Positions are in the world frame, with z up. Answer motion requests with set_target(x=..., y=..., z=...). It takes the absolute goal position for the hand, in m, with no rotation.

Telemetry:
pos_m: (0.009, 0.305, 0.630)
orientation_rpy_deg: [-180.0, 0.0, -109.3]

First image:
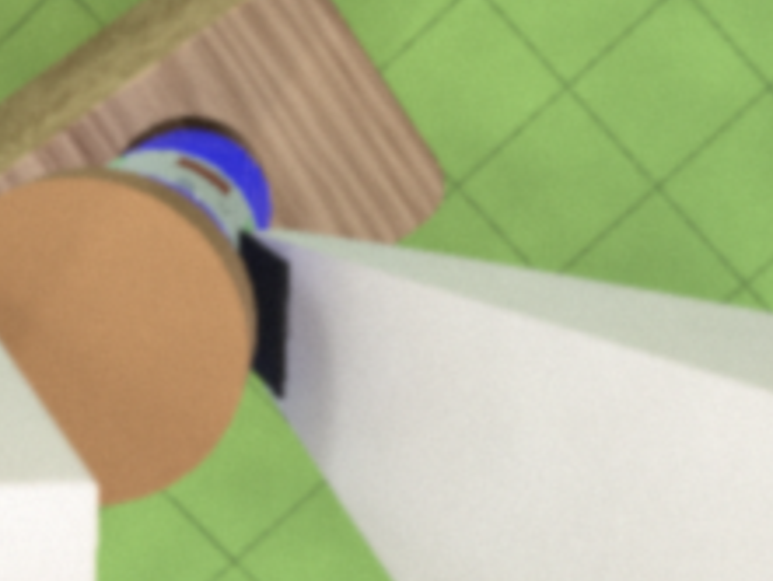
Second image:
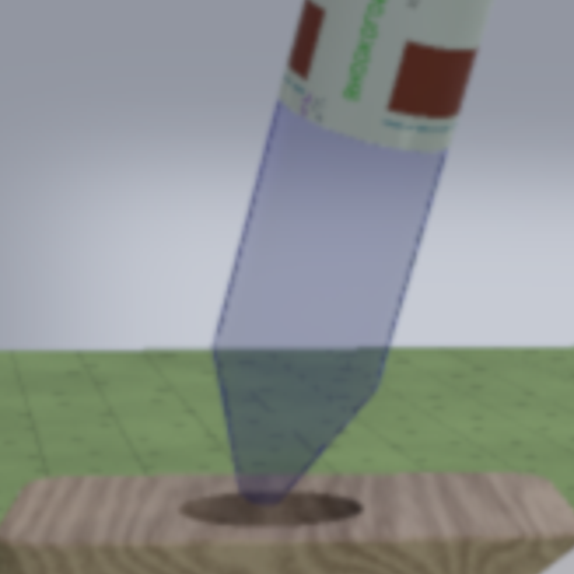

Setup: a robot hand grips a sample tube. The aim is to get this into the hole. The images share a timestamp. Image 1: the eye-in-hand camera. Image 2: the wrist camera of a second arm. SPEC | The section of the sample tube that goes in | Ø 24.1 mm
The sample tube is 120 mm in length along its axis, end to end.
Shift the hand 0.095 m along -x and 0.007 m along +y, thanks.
set_target(x=-0.086, y=0.312, z=0.630)
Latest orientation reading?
[-180.0, 0.0, -109.3]
